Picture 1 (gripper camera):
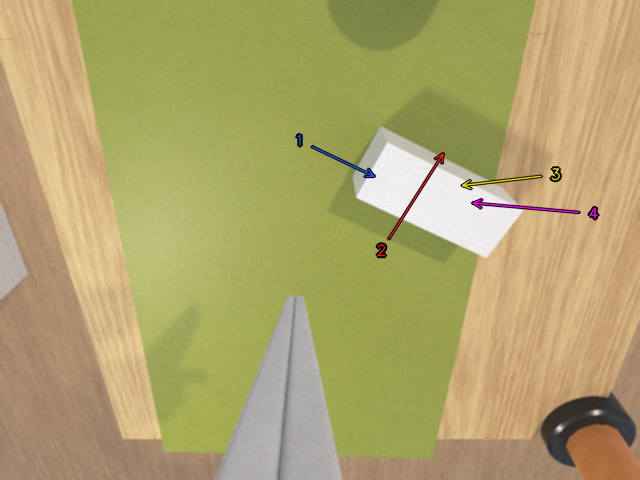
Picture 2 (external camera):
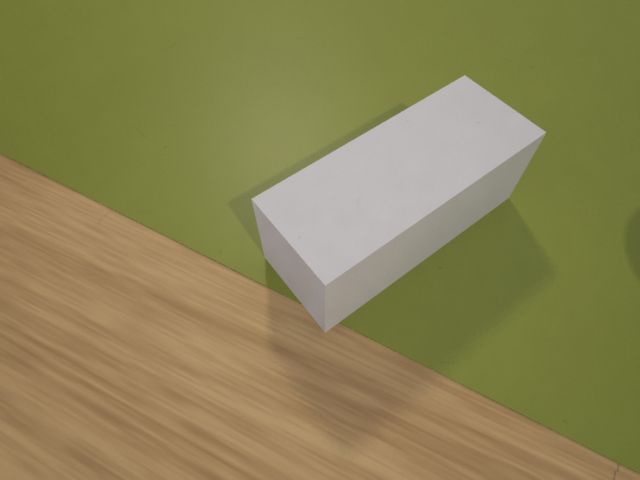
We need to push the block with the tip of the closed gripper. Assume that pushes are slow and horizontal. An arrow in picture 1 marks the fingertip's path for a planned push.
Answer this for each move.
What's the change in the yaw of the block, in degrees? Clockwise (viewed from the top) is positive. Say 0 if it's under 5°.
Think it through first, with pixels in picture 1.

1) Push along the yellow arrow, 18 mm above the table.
Center of mass: (433, 192)
Path: (541, 176) to (462, 185)
Looking along the push, its line passes 1 mm right of the center of mass.
The fingertip meets that side 57° from head-on, so it slides along it, and the force ends up left of the center of mass.
That turns it clockwise.
Answer: 16
